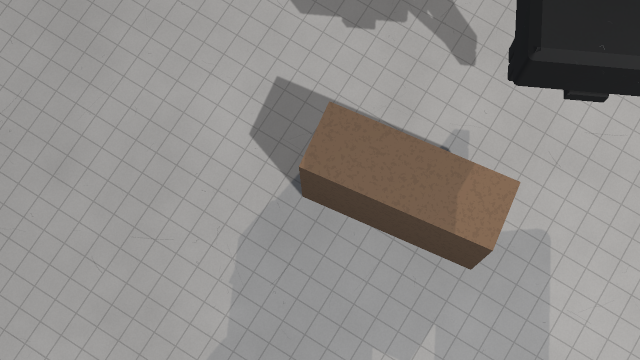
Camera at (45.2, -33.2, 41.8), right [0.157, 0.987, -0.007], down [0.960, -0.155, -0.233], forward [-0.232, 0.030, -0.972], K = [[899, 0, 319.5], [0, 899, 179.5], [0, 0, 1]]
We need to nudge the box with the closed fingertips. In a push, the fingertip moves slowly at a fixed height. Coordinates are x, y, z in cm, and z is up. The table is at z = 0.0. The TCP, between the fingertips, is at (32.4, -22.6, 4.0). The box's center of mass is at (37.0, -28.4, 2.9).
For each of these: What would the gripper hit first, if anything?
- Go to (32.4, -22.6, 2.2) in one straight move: Nothing
